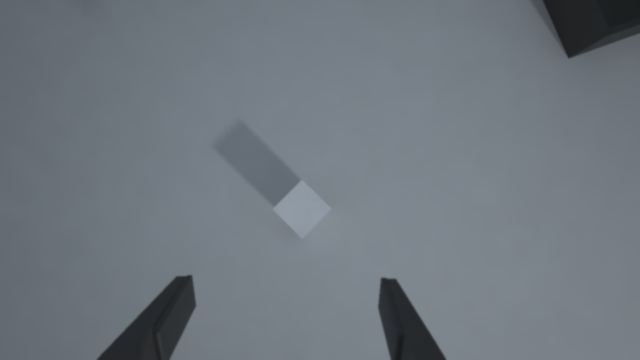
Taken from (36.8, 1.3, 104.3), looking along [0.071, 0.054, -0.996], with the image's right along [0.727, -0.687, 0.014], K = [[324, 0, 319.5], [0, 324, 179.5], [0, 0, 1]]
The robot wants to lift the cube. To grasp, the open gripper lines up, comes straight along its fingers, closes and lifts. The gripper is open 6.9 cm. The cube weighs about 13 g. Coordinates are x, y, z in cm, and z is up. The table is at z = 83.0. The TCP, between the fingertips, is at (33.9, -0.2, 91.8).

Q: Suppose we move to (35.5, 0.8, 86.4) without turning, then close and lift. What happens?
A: The fingers miss it, and close on air.

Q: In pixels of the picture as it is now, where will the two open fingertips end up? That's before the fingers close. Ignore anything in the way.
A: (241, 230) and (367, 231)

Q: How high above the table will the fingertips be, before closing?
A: 3.4 cm

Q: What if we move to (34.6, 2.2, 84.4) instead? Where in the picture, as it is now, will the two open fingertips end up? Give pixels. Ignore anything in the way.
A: (221, 221) and (335, 222)

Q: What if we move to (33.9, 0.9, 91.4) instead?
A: (178, 265) and (356, 267)

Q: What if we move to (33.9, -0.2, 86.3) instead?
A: (232, 264) and (359, 266)

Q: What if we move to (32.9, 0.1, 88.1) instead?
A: (203, 280) and (345, 282)

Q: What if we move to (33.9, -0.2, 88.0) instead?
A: (223, 270) and (364, 272)

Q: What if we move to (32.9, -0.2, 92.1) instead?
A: (169, 312) and (360, 314)

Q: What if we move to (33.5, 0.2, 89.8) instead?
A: (197, 277) and (356, 279)
